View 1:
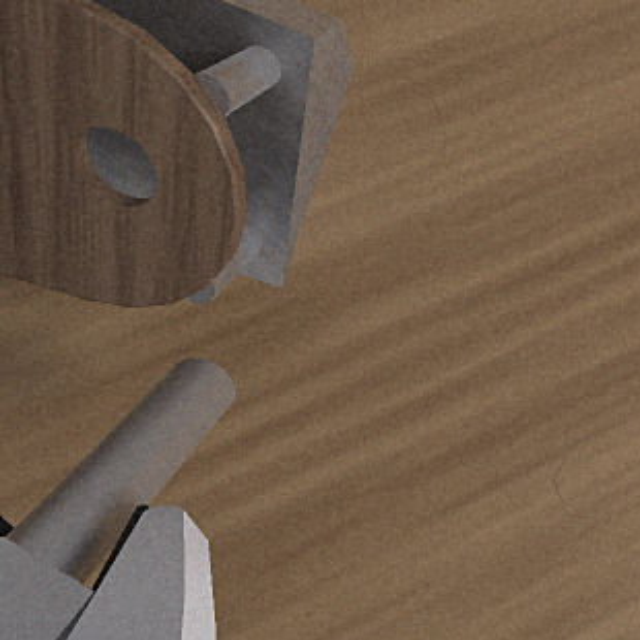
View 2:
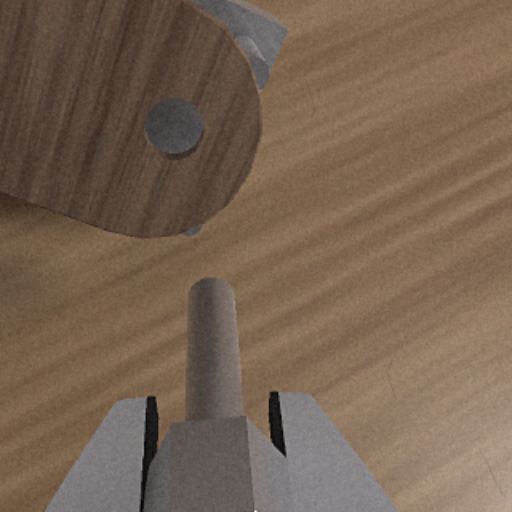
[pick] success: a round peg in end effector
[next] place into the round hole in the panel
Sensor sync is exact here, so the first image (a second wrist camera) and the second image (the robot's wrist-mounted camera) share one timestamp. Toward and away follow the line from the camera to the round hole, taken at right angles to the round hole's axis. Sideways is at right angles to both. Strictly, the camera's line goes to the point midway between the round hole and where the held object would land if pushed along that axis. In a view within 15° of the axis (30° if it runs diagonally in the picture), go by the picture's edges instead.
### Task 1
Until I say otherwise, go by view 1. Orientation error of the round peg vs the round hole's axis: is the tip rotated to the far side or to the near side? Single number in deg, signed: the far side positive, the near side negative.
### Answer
-2
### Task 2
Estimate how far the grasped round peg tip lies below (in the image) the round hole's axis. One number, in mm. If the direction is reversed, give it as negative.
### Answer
23.4
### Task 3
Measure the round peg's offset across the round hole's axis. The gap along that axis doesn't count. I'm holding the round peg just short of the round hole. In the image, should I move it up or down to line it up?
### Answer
up
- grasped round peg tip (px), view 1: (204, 384)
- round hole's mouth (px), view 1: (115, 167)
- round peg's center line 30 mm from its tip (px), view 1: (67, 536)
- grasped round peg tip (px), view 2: (211, 297)
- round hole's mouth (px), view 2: (174, 130)
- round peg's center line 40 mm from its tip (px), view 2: (216, 471)
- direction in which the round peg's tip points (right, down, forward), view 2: [0.02, -0.62, 0.78]
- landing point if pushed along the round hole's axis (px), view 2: (207, 272)
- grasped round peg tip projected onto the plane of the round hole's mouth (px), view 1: (231, 351)
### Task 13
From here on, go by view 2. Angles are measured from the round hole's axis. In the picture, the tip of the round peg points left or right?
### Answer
right
